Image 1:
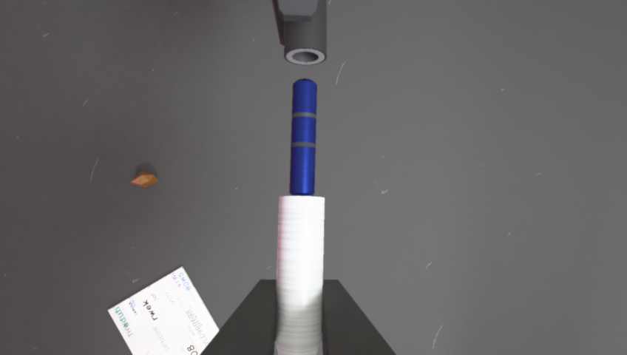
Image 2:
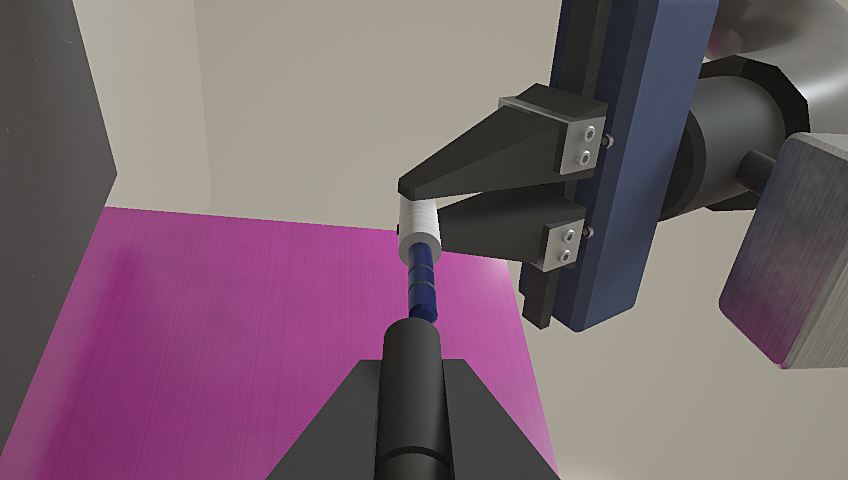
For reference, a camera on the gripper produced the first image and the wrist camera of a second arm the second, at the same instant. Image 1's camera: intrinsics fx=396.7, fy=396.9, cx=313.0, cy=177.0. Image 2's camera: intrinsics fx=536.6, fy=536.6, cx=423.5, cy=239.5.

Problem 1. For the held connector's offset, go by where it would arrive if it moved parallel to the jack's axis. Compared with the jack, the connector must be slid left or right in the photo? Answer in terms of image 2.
Left
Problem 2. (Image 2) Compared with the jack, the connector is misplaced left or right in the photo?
Right
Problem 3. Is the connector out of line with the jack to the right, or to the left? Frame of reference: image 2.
right
